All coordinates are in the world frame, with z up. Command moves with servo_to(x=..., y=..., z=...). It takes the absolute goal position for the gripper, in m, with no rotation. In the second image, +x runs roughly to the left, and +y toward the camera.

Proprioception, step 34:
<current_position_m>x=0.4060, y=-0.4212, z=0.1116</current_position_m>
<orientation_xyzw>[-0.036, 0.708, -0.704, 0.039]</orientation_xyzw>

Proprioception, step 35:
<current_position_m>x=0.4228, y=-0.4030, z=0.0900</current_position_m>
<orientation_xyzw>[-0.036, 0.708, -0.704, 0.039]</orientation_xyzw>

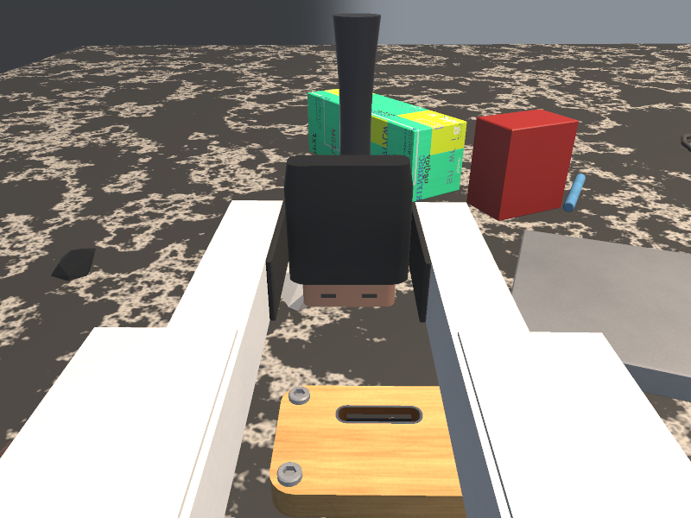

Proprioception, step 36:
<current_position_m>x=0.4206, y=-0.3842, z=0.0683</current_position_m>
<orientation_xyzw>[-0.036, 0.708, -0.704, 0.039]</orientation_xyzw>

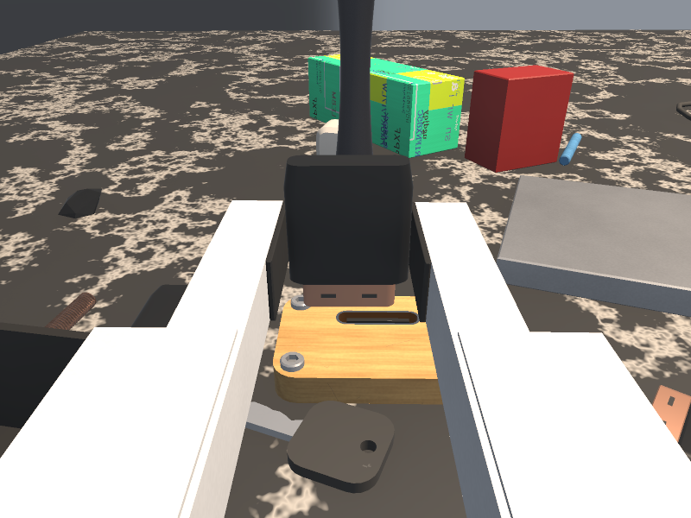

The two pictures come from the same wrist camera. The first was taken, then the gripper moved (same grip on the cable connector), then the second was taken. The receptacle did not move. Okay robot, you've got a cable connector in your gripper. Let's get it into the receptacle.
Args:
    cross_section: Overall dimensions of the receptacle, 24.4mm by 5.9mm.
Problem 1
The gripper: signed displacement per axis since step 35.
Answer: x=-0.0022, y=0.0188, z=-0.0217
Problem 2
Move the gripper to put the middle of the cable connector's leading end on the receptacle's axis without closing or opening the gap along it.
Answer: servo_to(x=0.4135, y=-0.4023, z=0.0683)
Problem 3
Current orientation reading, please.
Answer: [-0.036, 0.708, -0.704, 0.039]
